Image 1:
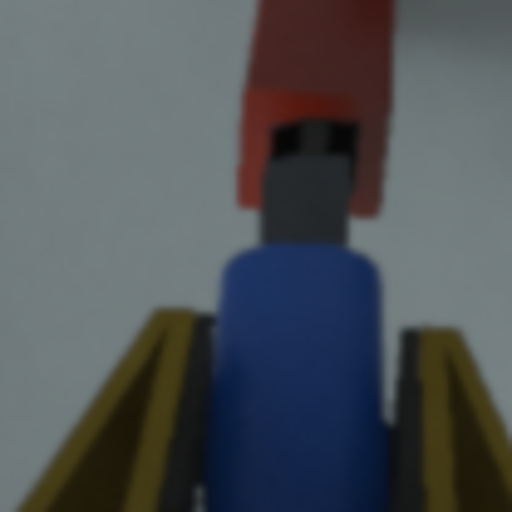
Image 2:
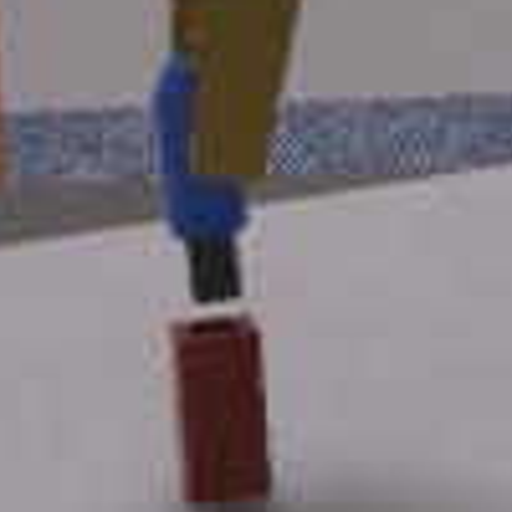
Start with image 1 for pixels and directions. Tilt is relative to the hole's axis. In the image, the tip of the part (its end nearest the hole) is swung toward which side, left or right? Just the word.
left
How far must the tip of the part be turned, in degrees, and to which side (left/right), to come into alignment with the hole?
3.0 degrees, right
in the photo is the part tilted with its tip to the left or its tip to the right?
left
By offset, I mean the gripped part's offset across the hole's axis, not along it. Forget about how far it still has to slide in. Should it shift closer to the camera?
No
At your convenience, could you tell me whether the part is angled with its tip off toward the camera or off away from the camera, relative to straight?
Toward
